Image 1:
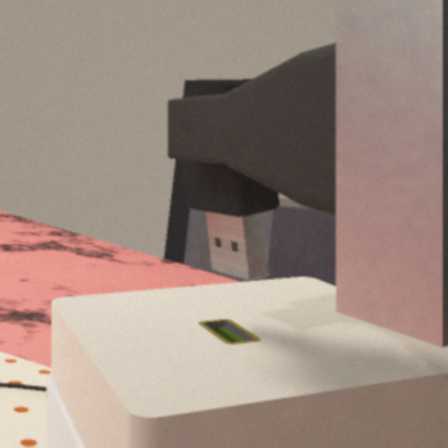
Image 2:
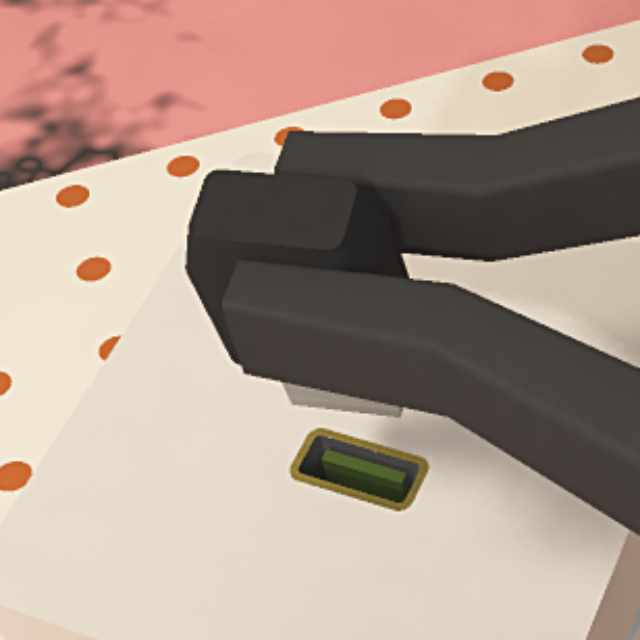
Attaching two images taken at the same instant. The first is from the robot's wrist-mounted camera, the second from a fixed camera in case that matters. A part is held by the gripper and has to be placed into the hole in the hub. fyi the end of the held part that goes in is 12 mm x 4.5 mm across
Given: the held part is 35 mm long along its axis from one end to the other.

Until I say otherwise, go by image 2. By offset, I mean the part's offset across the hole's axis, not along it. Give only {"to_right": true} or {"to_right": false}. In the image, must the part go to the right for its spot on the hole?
{"to_right": false}
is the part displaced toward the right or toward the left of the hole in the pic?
toward the right
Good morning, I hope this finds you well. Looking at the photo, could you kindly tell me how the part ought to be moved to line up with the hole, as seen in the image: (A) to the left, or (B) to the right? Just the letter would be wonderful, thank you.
A
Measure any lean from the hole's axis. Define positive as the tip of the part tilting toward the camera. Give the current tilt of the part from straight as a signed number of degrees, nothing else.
-6
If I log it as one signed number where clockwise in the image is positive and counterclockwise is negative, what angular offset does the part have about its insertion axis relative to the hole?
-10°
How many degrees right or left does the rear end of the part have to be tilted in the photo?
4° right.
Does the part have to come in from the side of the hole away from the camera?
Yes
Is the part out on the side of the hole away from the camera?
Yes
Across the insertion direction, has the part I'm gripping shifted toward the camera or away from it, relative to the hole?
It has shifted away from the camera.
